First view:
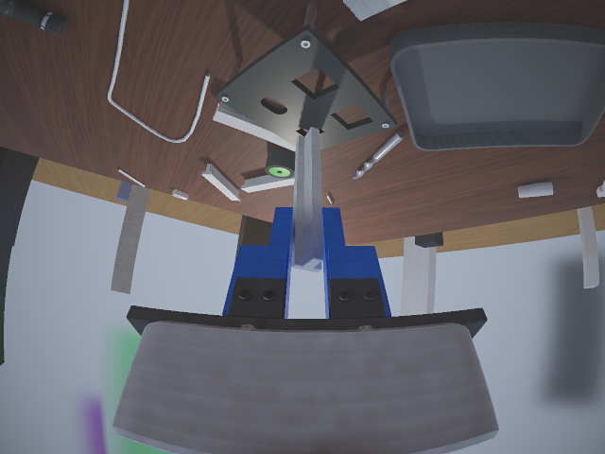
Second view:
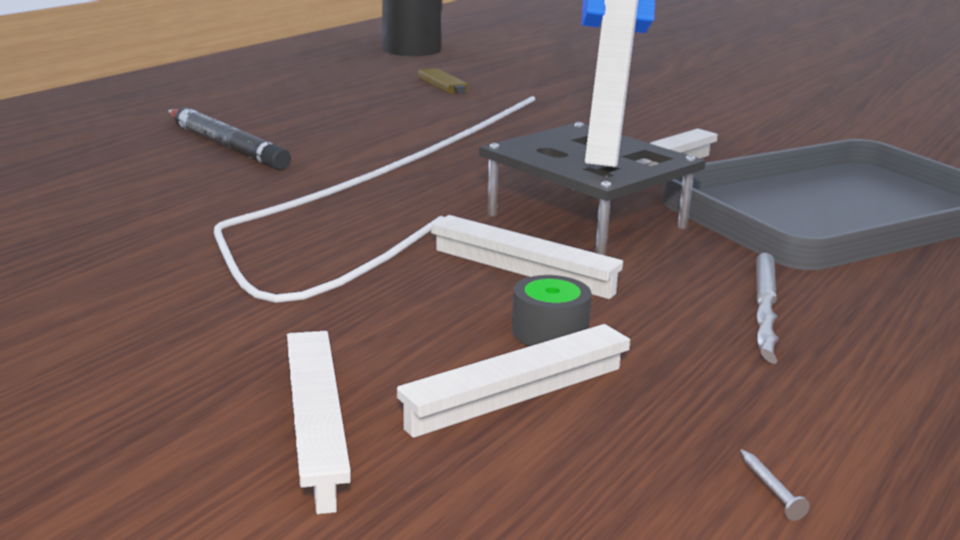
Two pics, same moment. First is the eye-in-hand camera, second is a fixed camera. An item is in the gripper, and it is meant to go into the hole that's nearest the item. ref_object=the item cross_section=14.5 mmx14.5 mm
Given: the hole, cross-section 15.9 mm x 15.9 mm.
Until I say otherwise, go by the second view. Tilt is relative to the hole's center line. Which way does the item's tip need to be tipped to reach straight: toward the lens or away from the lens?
Away from the lens, by 18°.
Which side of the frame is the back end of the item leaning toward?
Right
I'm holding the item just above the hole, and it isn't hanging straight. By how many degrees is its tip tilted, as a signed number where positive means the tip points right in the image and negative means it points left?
-3°
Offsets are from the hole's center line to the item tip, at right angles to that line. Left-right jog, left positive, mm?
-0.9 mm
